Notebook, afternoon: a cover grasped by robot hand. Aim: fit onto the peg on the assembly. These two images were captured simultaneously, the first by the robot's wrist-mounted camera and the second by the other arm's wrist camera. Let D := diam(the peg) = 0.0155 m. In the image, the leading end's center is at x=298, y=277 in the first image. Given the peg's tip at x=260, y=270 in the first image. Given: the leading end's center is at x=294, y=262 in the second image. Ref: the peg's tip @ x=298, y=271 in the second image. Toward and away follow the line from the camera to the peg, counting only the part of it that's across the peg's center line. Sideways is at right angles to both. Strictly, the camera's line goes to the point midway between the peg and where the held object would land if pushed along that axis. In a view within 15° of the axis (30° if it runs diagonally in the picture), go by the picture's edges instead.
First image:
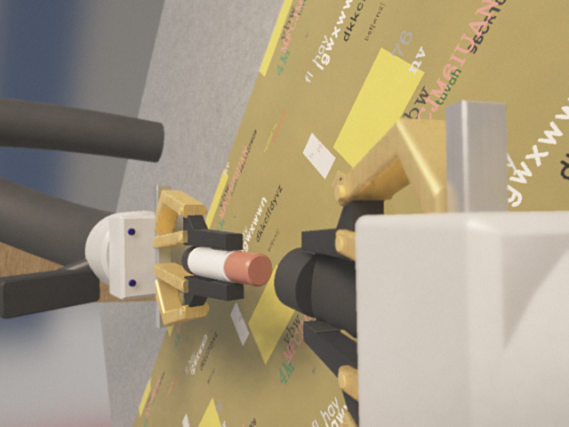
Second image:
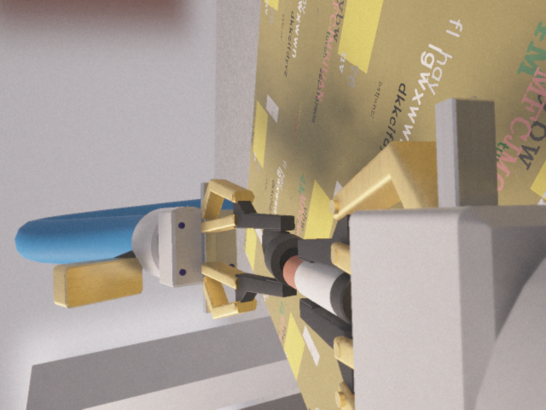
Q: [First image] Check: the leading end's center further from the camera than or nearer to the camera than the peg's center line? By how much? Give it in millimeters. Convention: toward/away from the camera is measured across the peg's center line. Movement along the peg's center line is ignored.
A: Further, 5.0 mm
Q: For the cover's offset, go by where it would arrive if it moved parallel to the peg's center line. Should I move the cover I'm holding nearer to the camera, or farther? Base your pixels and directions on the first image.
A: I should move it nearer.
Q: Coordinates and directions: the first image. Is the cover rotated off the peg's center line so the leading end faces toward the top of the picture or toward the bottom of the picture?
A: Up
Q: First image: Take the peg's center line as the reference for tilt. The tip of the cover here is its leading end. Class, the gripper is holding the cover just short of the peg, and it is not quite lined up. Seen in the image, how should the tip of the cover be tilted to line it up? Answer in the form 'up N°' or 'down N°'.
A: down 7°
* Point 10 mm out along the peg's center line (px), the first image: x=272, y=272
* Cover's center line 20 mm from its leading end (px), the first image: x=330, y=289
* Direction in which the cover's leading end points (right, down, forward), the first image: [-0.59, -0.11, 0.80]
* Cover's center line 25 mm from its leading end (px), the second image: x=282, y=252
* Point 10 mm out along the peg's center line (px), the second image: x=292, y=268
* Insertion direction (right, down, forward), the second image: [0.23, -0.03, -0.97]
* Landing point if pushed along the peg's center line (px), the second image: x=307, y=267
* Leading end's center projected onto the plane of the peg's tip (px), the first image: x=268, y=272
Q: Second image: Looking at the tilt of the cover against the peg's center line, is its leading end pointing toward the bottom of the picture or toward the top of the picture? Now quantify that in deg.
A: Down, 7°
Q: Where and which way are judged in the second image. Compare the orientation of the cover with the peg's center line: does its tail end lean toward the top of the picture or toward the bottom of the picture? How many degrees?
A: Up, 7°
